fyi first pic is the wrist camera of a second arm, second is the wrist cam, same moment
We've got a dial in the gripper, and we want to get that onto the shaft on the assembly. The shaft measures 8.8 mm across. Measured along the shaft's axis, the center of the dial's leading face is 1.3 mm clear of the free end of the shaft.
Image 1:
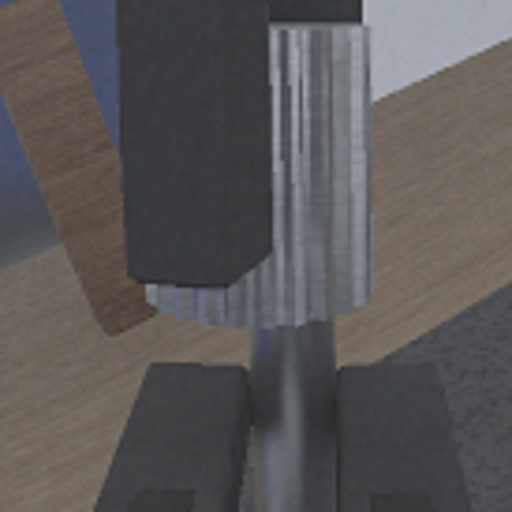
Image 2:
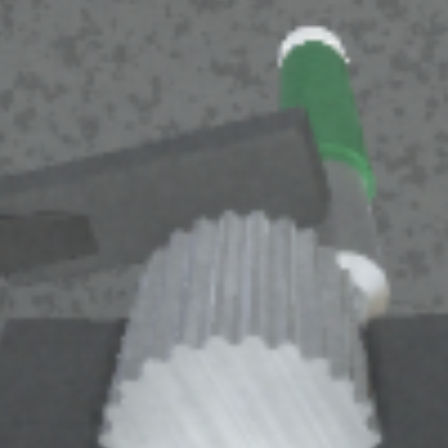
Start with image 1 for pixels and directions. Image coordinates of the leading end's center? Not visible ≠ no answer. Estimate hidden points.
(260, 291)
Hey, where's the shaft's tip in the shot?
(289, 278)
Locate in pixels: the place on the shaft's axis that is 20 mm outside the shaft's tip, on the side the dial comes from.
(285, 76)
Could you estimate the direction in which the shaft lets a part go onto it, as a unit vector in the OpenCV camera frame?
[0.01, 1.00, 0.08]
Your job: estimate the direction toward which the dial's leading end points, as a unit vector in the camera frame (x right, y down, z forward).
[0.01, 1.00, 0.08]
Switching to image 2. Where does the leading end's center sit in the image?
(246, 312)
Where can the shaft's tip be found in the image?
(343, 304)
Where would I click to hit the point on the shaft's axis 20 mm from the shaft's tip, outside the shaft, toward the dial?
(357, 418)
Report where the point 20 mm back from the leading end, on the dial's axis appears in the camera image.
(240, 429)
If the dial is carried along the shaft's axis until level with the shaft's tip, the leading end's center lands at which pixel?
(247, 306)
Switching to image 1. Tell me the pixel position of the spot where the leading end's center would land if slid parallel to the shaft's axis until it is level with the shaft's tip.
(260, 304)
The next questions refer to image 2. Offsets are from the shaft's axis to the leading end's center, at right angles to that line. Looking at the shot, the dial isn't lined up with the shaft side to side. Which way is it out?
Left
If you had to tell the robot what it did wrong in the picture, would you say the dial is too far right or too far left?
I'd say it's too far left.
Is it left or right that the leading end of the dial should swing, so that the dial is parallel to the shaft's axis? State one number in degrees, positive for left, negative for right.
0
